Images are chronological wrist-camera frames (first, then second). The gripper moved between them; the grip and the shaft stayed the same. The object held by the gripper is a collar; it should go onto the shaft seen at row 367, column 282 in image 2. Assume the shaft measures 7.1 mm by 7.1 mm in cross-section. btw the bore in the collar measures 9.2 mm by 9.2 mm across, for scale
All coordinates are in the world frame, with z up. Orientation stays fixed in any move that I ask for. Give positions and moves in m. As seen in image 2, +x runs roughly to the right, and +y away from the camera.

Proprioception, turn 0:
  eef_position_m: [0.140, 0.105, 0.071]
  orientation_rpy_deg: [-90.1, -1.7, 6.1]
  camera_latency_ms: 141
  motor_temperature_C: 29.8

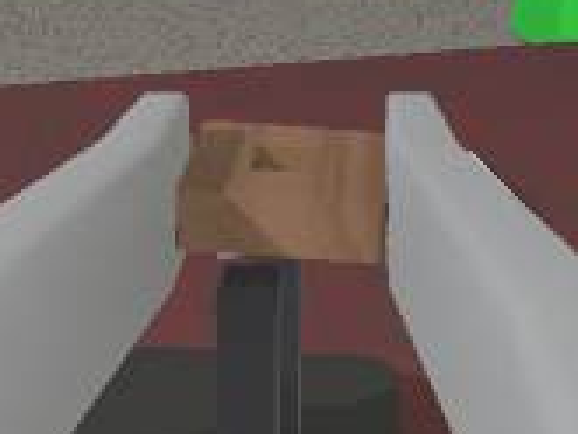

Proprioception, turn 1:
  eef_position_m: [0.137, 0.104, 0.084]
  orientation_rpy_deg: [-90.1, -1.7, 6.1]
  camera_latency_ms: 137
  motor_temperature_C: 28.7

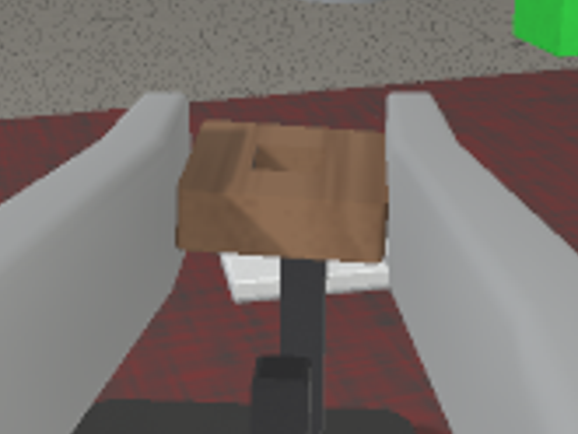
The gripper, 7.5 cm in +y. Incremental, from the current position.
[0.000, 0.075, 0.000]
